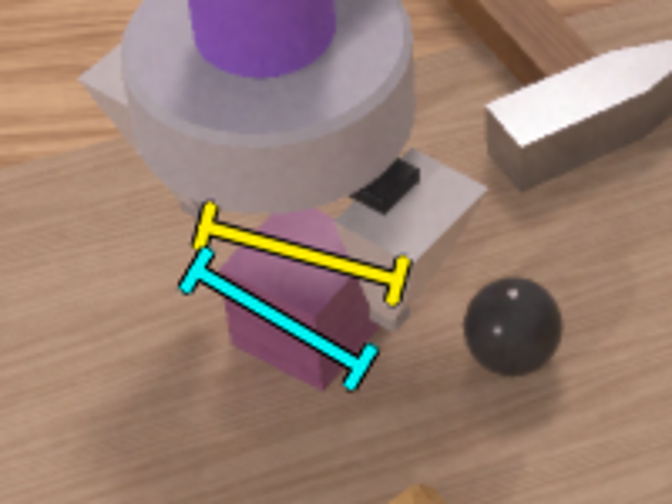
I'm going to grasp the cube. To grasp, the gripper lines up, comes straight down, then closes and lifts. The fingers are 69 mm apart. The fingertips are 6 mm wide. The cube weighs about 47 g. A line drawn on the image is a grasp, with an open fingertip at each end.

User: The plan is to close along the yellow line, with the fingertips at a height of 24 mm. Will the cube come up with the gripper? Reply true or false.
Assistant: true
